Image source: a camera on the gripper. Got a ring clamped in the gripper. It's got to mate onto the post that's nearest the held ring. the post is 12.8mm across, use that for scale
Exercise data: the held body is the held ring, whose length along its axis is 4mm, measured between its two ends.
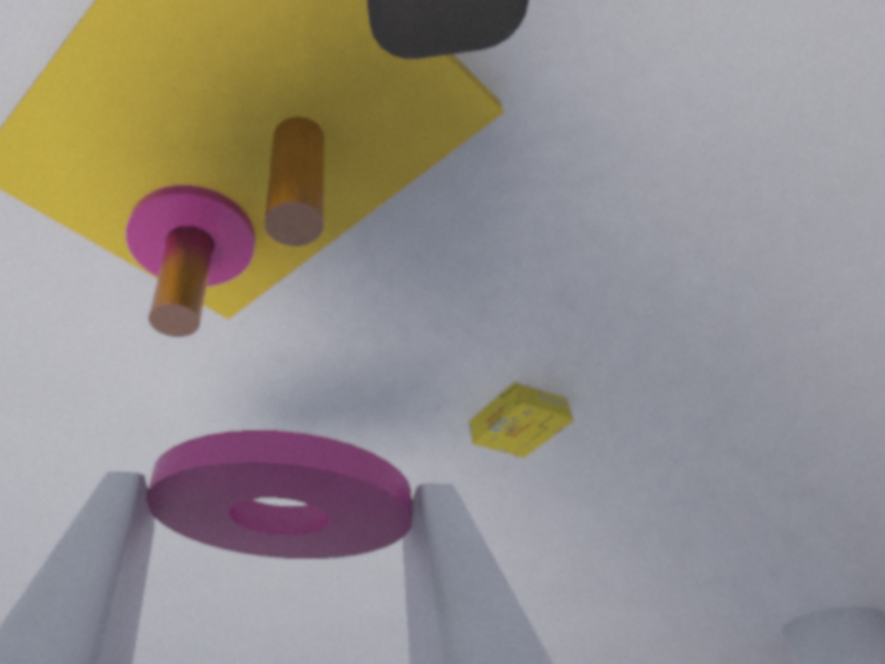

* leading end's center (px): (281, 487)
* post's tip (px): (294, 224)
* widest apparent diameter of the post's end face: 60 px
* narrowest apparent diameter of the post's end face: 44 px
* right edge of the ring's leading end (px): (409, 498)
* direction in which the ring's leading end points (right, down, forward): [0.06, -0.76, 0.65]
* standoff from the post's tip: 64.5 mm
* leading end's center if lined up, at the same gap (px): (279, 517)
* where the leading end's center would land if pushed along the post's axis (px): (296, 191)

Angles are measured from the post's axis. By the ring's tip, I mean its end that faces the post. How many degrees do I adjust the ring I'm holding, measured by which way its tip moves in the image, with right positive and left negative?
-3°

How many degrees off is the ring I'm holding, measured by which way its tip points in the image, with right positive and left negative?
3°

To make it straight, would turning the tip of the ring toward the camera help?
No

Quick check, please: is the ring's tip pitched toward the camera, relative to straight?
Yes

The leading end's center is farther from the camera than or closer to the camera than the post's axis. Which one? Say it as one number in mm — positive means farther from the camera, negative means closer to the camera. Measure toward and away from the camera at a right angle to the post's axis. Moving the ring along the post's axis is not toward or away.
-9.2

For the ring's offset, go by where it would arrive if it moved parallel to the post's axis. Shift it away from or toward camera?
Away
